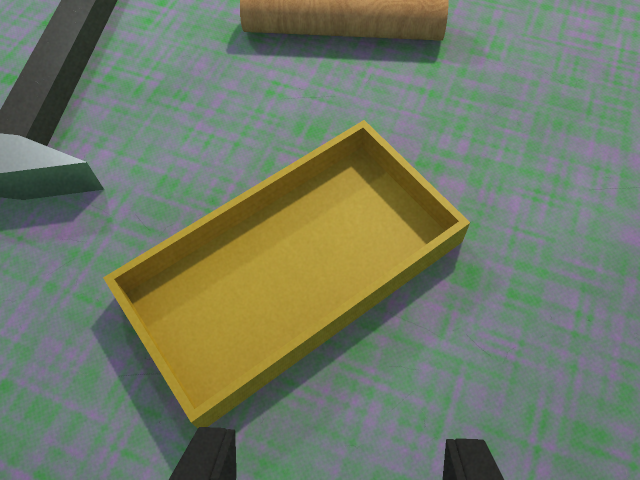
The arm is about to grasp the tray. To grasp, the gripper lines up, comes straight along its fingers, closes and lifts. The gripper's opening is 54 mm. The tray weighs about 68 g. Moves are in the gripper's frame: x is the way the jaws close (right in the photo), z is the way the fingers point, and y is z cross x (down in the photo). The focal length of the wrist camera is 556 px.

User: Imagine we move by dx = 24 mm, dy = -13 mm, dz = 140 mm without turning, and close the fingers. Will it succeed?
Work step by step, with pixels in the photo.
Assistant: Open fingertips: [338, 251] and [448, 254]
Their height above the table: 19 mm
Way in: clear.
The fingers overlap it by 10 mm from their tips.
They meet a corner or a slope.
That's too steep for friction to hold.
Answer: No

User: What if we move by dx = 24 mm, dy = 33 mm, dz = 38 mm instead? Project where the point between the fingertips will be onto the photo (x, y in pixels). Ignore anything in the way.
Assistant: [410, 470]

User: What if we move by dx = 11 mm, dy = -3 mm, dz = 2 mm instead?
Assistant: [382, 445]

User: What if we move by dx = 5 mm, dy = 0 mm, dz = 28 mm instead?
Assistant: [357, 400]

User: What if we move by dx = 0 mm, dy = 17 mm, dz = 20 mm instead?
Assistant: [338, 461]

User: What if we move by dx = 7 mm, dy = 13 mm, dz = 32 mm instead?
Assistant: [362, 428]

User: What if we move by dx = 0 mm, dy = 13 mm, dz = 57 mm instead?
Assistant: [341, 386]

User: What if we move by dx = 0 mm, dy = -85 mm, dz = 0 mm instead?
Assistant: [348, 124]
